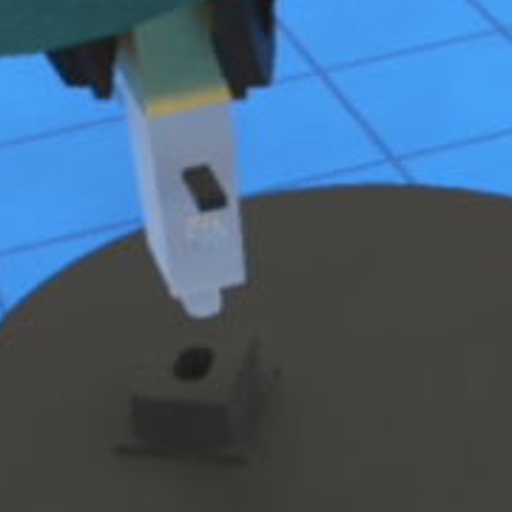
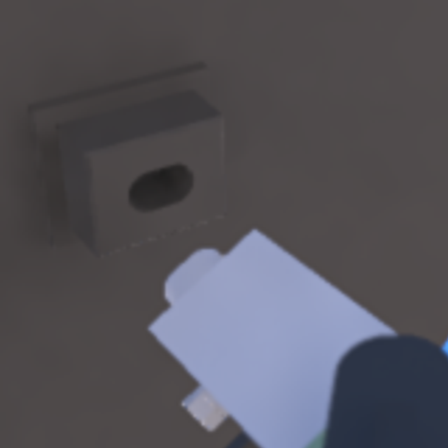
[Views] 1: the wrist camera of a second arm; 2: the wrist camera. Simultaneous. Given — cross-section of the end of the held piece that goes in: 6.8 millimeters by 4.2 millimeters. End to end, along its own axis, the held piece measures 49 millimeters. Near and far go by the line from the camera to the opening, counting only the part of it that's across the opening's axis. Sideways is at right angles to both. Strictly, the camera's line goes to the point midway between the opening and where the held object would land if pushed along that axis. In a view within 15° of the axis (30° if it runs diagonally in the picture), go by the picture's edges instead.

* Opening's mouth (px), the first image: (193, 363)
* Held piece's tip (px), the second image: (192, 275)
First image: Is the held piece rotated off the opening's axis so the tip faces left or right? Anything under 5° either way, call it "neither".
neither
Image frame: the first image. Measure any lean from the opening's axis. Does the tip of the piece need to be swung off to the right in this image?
No.
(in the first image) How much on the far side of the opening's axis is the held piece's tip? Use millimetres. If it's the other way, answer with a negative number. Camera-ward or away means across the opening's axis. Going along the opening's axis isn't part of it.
-3.7
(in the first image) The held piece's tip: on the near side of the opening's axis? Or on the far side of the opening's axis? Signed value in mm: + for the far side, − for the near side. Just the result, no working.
-3.7
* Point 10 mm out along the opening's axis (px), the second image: (211, 237)
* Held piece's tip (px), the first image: (201, 302)
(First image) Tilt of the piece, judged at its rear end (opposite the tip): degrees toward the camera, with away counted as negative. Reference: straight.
-3°
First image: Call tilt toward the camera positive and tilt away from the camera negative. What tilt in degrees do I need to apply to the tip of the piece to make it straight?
-3°
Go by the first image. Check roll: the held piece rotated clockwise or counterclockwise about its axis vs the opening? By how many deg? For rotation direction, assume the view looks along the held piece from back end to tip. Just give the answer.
Counterclockwise, 29°
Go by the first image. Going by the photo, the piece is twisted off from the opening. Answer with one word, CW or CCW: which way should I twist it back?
CW
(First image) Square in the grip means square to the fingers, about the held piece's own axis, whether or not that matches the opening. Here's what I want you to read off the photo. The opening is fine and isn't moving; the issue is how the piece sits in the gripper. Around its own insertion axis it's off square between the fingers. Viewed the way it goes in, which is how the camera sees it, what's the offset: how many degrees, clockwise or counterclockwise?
24 degrees counterclockwise
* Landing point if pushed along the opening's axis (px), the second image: (136, 218)
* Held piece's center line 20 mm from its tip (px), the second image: (311, 381)
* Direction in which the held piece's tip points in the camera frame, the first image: [0.13, 0.77, 0.63]
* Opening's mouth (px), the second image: (161, 188)
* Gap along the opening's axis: 11.2 mm
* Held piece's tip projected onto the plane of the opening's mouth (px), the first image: (208, 379)
